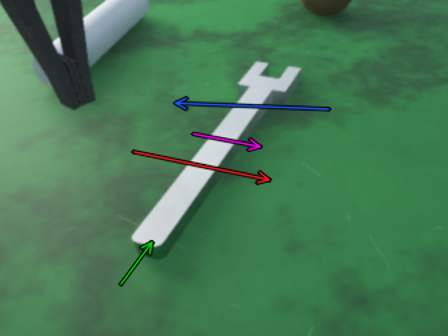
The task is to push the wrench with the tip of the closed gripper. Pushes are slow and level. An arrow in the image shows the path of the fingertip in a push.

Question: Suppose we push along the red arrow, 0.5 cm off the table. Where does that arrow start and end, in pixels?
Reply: From (133, 151) to (268, 179)

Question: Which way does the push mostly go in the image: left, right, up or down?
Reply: right

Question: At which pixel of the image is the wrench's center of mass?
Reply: (233, 131)

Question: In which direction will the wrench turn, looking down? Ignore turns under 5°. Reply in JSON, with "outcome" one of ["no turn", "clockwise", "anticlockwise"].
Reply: {"outcome": "anticlockwise"}
